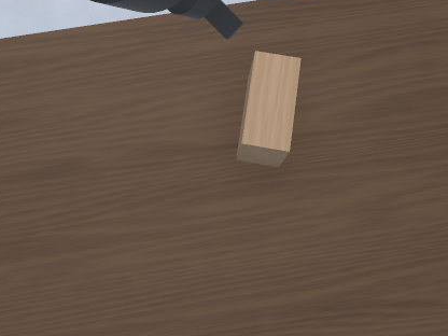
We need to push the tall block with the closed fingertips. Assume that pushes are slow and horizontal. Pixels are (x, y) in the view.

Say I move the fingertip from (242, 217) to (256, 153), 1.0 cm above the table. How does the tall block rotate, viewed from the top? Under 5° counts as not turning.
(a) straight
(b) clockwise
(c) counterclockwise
a
